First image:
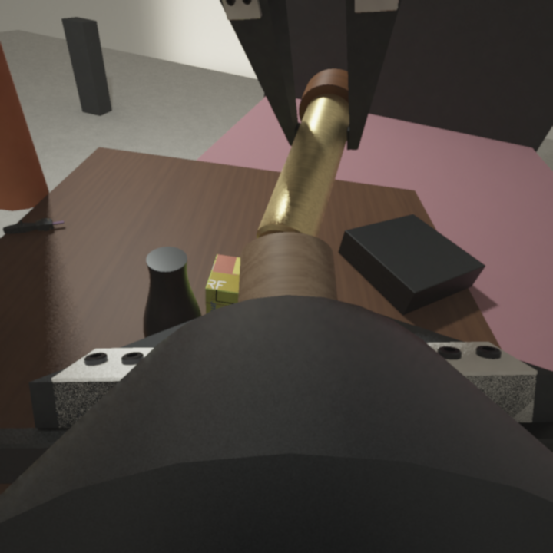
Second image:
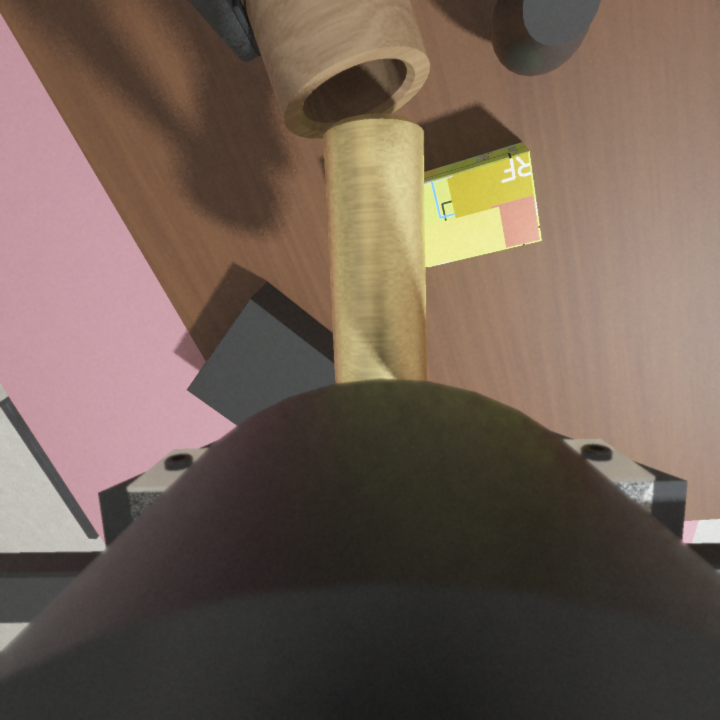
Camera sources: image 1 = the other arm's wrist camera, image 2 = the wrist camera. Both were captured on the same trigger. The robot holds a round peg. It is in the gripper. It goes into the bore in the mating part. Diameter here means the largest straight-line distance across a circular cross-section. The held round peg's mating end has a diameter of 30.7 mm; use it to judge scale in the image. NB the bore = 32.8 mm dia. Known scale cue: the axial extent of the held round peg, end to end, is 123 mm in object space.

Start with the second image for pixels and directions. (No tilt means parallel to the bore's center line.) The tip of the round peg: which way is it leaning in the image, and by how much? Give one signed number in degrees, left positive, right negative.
-17°

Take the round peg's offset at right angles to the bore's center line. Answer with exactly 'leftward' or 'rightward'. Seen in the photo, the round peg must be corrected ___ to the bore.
leftward

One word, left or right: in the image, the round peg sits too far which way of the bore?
right

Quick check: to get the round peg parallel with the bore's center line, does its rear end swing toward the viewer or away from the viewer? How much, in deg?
Toward, 2 degrees

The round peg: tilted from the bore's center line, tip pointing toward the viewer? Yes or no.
Yes

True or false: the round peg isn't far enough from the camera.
False
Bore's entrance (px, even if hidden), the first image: (286, 258)
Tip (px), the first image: (283, 246)
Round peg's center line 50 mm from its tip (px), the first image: (307, 177)
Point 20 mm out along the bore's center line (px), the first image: (285, 225)
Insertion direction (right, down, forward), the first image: [0.01, 0.89, -0.46]
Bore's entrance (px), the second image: (356, 98)
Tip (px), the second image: (372, 129)
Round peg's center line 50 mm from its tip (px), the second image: (378, 294)
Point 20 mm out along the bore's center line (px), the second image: (378, 164)
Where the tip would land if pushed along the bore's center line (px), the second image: (363, 100)
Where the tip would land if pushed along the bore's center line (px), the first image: (283, 261)
